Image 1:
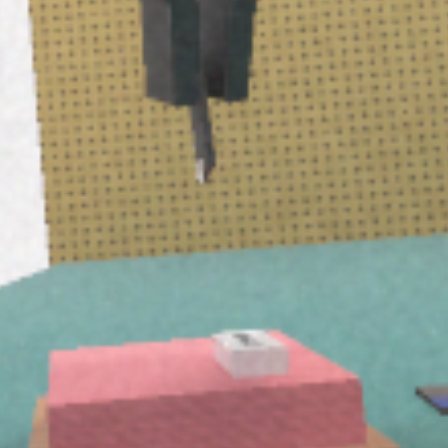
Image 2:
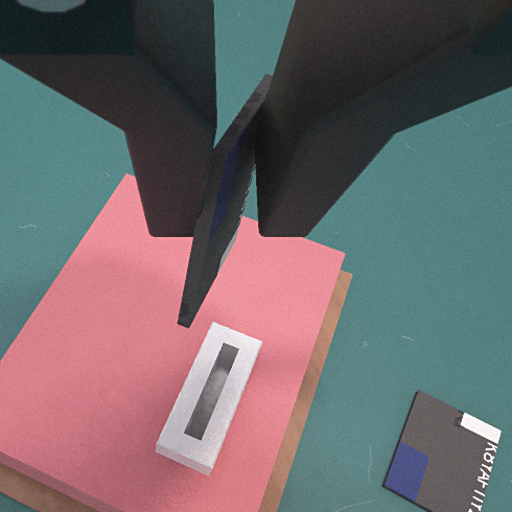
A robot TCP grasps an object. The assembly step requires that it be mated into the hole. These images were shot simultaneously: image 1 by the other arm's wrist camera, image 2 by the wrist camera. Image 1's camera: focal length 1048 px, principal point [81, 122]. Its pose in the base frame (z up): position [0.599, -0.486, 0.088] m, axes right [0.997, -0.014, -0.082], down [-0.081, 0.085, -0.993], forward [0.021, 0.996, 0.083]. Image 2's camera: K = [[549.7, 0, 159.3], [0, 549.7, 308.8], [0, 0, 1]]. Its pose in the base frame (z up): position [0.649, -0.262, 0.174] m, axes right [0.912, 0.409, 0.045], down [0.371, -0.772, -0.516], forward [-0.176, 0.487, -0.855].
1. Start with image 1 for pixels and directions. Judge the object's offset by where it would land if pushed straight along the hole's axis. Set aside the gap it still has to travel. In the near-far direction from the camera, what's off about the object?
It's too near the camera.
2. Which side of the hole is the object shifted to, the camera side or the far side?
The camera side, 1.9 mm.
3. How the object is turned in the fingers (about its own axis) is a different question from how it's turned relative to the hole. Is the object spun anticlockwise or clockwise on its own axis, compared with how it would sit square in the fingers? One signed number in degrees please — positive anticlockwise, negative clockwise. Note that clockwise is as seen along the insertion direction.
-24
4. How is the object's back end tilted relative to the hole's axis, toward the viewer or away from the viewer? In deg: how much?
Away, 9°
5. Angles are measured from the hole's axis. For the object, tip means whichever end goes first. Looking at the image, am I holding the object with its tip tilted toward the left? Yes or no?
No
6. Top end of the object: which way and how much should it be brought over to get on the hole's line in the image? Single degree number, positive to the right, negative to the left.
3°
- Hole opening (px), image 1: [247, 339]
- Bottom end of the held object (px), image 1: [207, 174]
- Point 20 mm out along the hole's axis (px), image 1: [240, 263]
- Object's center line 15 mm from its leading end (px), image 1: [200, 119]
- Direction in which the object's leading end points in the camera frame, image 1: [0.11, 0.96, -0.25]
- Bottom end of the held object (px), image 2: [208, 279]
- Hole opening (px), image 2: [212, 389]
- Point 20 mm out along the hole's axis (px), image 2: [224, 352]
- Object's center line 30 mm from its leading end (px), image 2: [244, 125]
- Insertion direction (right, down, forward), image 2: [-0.05, 0.52, 0.86]
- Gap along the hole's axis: 44.2 mm
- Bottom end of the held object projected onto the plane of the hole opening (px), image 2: [186, 381]
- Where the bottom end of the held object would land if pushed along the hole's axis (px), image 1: [223, 341]
